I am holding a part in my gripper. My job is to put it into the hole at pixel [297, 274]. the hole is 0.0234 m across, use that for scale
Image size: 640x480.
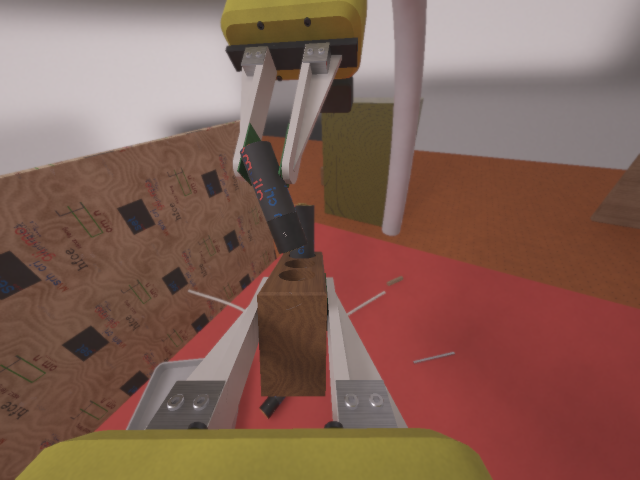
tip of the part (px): (293, 248)
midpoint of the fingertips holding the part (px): (264, 180)
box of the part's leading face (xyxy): [279, 242, 308, 254]
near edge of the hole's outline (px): (297, 281)
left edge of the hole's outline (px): (278, 275)
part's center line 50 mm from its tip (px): (266, 177)
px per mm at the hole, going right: 1.6
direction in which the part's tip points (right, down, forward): [0.34, 0.93, 0.10]
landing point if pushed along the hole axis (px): (293, 269)

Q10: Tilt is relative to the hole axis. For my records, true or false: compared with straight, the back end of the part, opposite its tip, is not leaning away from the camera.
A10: False

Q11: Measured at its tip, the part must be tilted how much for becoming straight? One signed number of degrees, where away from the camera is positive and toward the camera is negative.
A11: +6°

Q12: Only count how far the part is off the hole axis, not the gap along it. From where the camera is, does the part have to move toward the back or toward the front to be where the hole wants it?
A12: front

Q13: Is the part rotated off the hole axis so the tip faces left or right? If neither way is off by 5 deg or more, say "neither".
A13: right

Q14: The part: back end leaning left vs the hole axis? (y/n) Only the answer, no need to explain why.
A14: yes
